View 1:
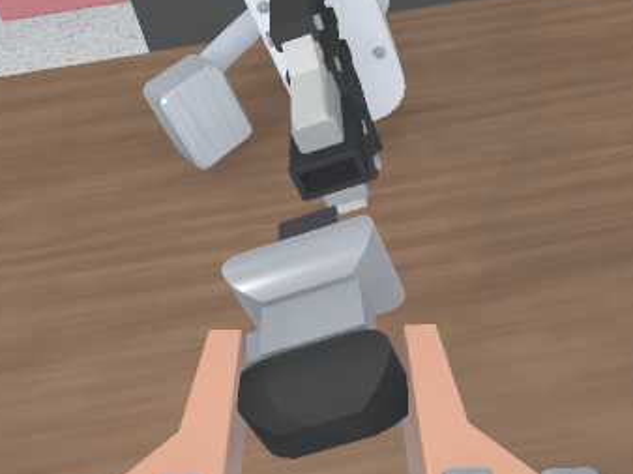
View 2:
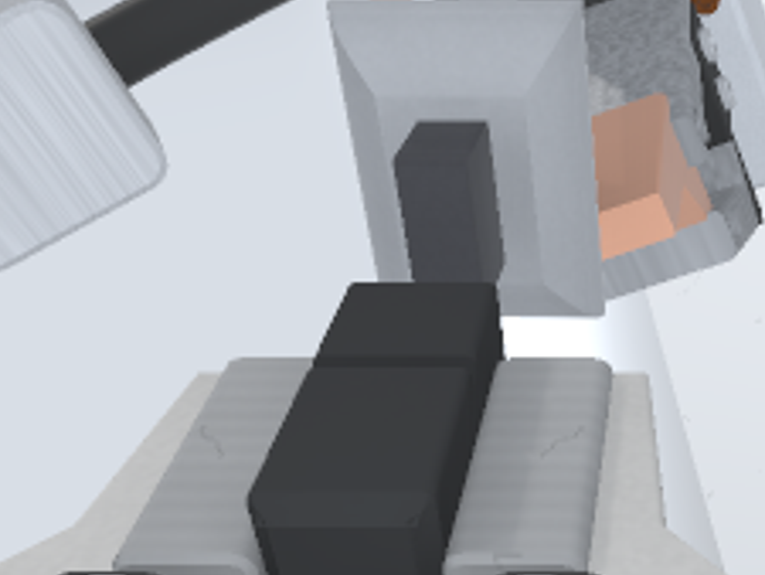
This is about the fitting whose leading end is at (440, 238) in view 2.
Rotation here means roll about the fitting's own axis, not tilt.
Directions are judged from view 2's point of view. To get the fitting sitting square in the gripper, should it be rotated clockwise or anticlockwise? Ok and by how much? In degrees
anticlockwise, 19 deg

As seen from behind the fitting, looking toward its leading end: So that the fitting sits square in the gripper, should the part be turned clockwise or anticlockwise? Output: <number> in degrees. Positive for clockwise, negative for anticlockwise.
19

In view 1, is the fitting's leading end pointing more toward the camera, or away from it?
away
